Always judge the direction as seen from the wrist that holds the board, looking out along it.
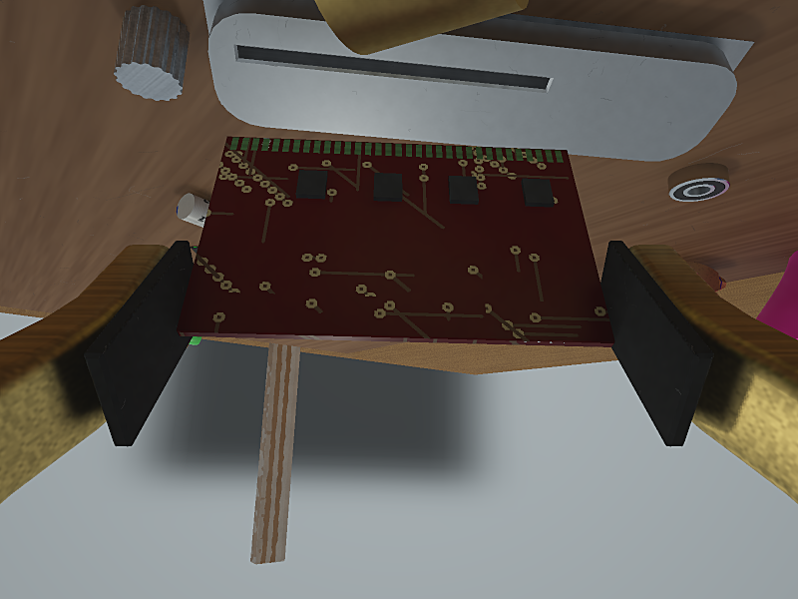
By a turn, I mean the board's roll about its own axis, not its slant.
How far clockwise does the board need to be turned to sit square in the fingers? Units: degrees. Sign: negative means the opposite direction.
-3
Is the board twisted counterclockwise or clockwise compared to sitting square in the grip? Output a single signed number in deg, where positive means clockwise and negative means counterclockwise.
3
